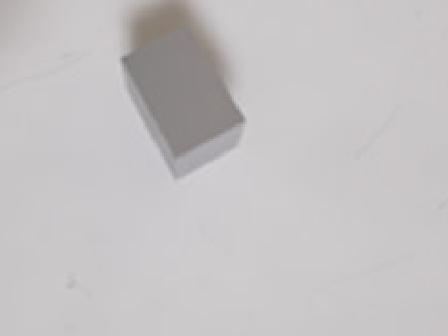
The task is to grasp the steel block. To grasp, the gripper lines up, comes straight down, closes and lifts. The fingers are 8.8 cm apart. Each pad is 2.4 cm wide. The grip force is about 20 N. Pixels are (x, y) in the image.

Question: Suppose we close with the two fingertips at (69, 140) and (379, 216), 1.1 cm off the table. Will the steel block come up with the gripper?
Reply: No.
